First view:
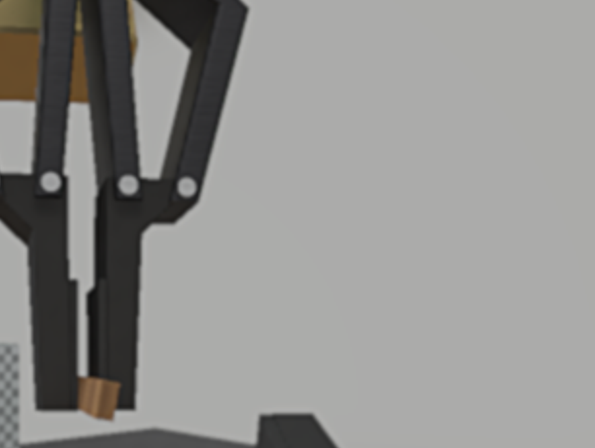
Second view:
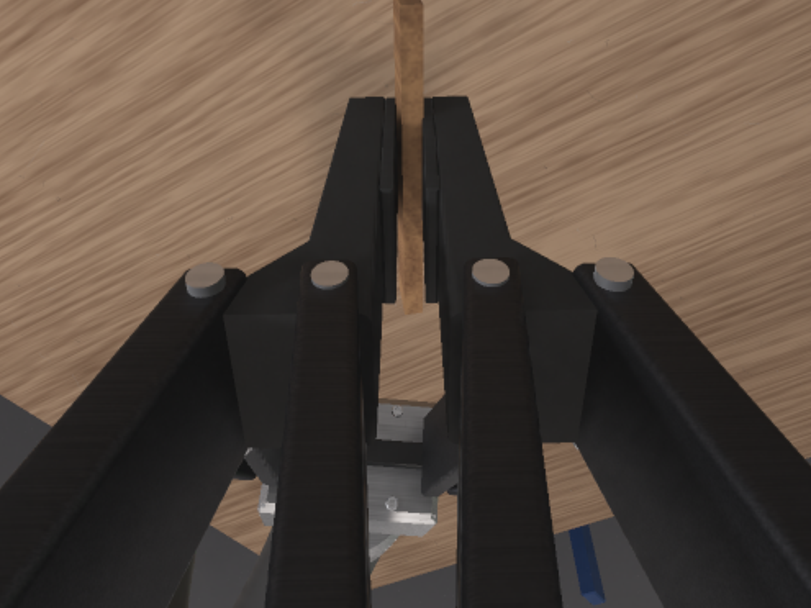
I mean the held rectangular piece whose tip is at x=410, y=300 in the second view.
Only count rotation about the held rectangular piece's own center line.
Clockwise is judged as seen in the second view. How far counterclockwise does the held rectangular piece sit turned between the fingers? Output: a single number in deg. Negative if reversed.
9
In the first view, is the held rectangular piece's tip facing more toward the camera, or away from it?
toward
